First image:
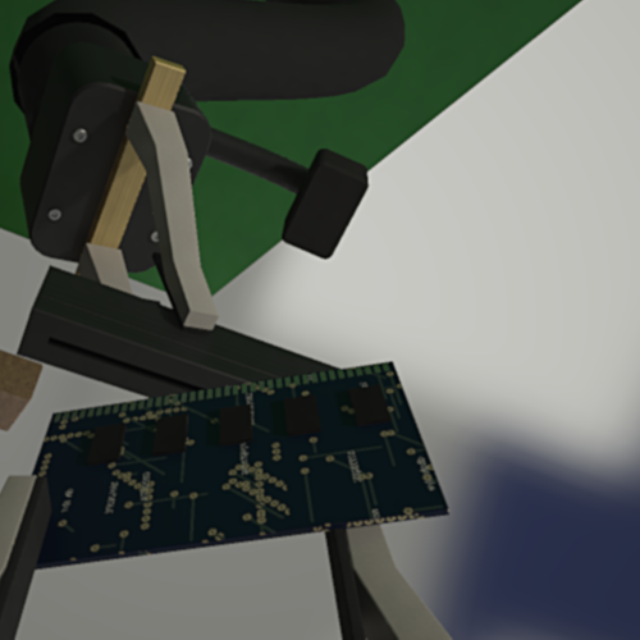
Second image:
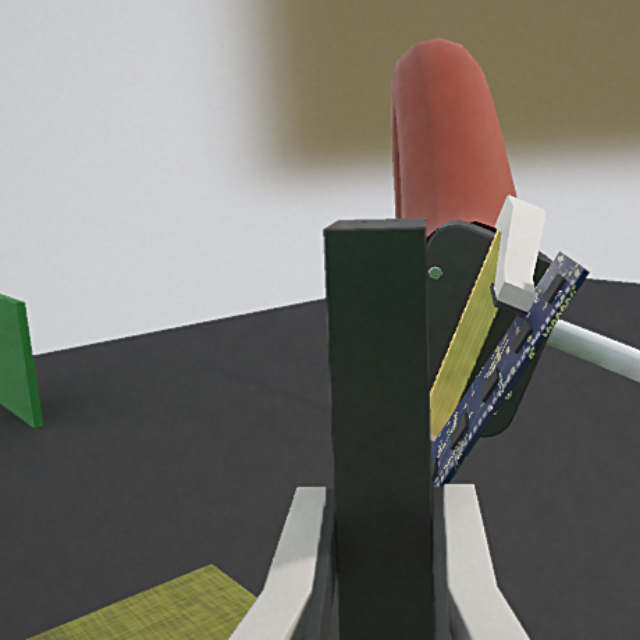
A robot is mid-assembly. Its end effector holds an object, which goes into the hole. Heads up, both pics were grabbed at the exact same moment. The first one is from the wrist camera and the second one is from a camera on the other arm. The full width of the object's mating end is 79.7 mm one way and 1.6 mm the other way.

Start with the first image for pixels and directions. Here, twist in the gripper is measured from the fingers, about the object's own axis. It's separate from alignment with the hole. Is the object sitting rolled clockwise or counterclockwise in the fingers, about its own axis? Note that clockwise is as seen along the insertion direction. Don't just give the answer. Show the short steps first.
Across its leading end, its midline runs from (61, 414) to (385, 364)
Square in the fingers, that would run from (55, 390) to (384, 389)
So it's rolled about 10° counterclockwise
Final answer: Counterclockwise

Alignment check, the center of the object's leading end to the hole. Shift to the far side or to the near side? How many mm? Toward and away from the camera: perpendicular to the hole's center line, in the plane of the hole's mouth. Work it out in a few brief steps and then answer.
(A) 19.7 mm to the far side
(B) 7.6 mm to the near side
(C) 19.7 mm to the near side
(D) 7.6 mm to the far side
The first image: leading end at (219, 389), hole at (190, 387)
The second image: leading end at (488, 418), hole at (389, 463)
Let g be the gap along the axis, d the offset away from the first image's camera, and s the offset to the right in the first image
s ≈ 7.4 mm
In the first image it looks 0.0 mm out along the axis: 0.61 g + 0.79 d - 0.02 s = 0.0
In the second image it looks 20.9 mm across the axis (right is positive): -0.98 d + 0.21 s = 20.9
Solving: g = 25.8 mm, d = -19.7 mm
Final answer: A

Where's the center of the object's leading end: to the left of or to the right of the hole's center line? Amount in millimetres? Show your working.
Leading end at (219, 389), hole at (190, 387)
Gap along the axis ≈ 26.3 mm
Pushed straight in, it lands at (220, 328)
Its miss has a component of 27.5 px right
Scale that way ≈ 3.73 px/mm
Offset = 27.5 / 3.73 = 7.4 mm
Final answer: Right, 7.4 mm

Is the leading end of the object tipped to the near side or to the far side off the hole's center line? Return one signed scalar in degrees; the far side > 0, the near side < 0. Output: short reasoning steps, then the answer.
If it were straight, the object would be seen about 37° from end-on
It's seen about 34° from end-on
Its back end leans 37 - 34 = 3° to the near side, so its leading end points to the far side
Final answer: +3

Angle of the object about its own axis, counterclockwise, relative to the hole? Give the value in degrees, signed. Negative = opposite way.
+33

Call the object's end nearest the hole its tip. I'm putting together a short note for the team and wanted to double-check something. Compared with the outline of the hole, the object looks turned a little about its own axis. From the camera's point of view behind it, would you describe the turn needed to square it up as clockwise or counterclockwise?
Clockwise

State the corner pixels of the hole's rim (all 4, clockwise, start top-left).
(52, 337), (320, 427), (316, 434), (50, 345)

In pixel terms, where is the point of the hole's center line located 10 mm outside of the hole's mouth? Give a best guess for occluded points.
(188, 410)

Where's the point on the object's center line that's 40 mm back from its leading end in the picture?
(218, 512)

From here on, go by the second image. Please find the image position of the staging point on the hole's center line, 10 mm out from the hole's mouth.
(391, 445)

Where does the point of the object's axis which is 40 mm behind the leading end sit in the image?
(484, 377)

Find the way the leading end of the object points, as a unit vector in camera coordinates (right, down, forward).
[-0.06, 0.13, -0.99]

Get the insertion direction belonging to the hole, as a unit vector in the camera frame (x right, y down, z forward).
[-0.01, 0.15, -0.99]

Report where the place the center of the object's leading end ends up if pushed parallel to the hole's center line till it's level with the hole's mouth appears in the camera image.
(499, 460)

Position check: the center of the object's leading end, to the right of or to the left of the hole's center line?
Right

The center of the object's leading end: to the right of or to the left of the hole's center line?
Right
